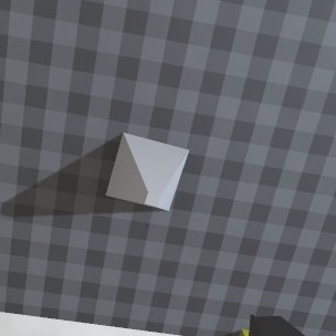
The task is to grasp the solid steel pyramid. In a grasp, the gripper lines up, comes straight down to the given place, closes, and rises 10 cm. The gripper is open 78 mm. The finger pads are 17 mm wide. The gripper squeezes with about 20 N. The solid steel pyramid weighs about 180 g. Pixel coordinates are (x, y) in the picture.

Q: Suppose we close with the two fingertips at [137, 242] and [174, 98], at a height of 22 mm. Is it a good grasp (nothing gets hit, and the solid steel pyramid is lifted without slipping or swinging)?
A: Yes.
